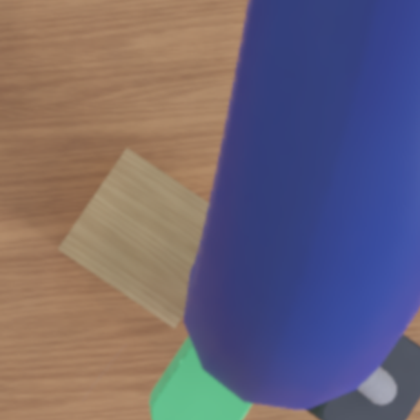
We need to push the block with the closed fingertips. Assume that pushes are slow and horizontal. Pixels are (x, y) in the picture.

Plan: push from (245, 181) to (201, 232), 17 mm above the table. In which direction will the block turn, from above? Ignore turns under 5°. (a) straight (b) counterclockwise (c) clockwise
c
